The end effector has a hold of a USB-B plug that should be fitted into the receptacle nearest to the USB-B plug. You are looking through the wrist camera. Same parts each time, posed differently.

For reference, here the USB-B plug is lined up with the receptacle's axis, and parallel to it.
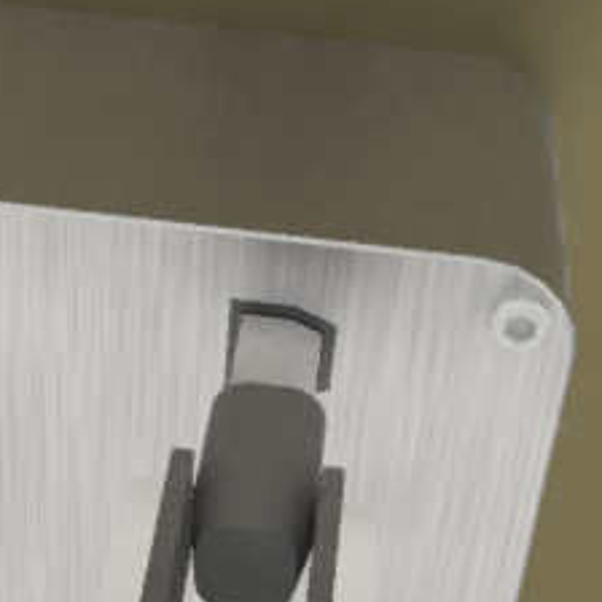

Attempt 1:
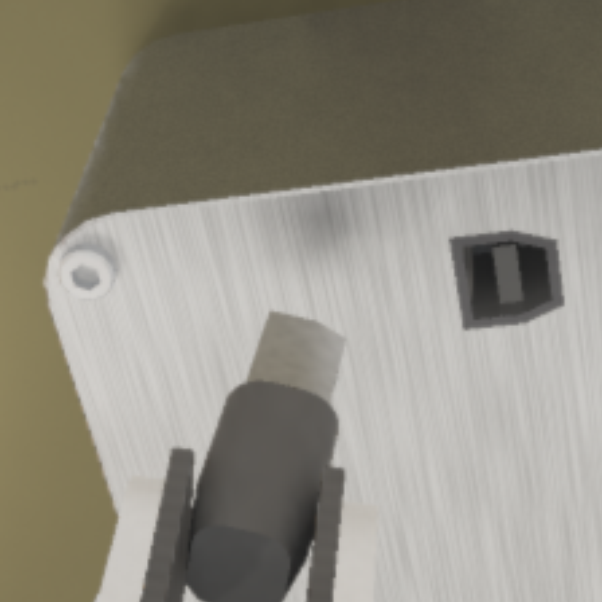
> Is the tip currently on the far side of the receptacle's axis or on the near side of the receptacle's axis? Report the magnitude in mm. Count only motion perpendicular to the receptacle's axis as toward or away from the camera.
Far side, 2 mm
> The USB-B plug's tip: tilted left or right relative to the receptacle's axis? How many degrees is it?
Right, 5 degrees
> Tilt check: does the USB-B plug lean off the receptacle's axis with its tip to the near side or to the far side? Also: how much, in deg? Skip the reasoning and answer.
Near side, 1 degree
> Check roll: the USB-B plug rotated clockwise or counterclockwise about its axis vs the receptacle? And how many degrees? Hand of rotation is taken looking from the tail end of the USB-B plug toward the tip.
Clockwise, 20 degrees
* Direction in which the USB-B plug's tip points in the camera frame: [0.20, -0.58, 0.79]

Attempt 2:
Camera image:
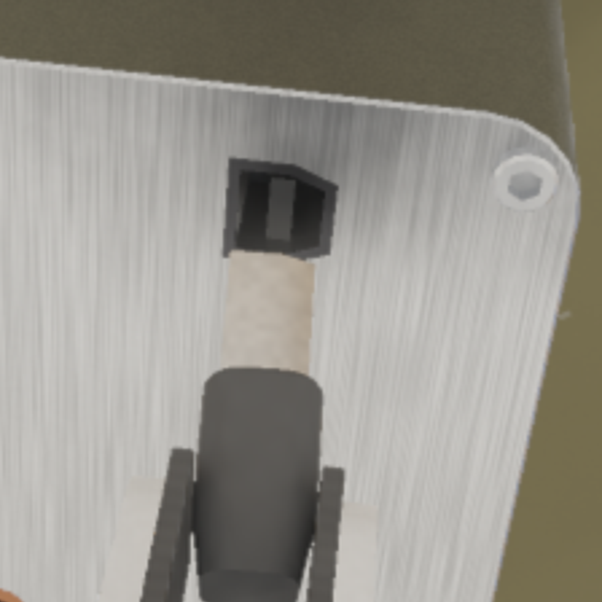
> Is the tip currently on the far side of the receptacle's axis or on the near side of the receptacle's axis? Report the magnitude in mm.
Far side, 2 mm
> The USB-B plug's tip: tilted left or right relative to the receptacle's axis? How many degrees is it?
Left, 5 degrees
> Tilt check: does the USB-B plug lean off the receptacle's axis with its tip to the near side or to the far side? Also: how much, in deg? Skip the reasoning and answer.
Near side, 24 degrees
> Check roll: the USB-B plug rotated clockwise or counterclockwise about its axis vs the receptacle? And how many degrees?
0 degrees
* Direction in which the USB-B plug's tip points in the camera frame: [0.07, -0.87, 0.48]
